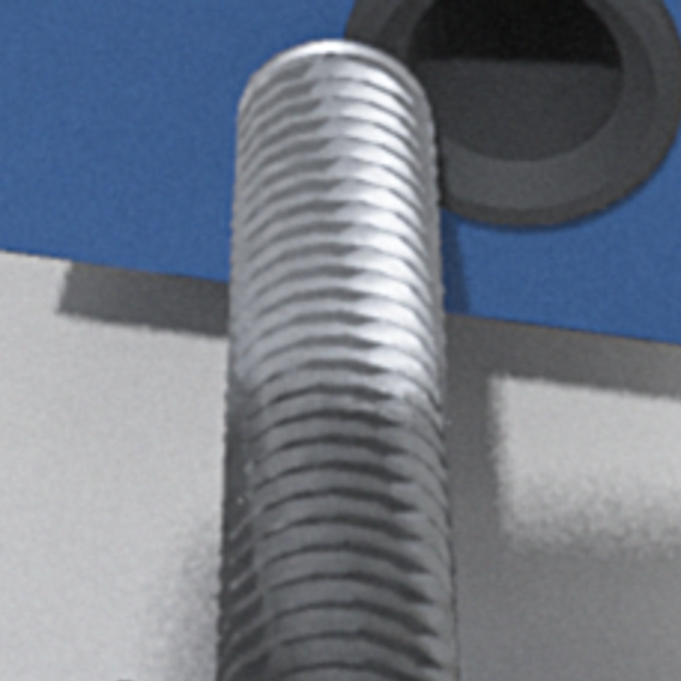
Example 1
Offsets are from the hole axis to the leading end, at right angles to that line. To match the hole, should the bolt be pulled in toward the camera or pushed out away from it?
Pulled in
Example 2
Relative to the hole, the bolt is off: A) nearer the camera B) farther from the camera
B
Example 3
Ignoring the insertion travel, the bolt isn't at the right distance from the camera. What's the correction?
Bring it closer to the camera.
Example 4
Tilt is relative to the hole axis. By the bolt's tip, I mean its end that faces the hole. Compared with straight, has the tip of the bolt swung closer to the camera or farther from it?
farther
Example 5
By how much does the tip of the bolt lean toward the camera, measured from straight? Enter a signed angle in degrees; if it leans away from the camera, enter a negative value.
-2.8°
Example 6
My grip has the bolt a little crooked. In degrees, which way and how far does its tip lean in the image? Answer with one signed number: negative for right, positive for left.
6.7°
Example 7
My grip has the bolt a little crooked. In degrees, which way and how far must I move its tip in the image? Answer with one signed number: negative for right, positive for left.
-6.7°
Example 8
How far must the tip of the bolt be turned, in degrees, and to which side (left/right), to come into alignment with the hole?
6.7 degrees, right
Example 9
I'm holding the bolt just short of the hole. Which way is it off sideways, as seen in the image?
Left.
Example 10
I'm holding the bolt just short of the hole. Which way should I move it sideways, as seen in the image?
Right.
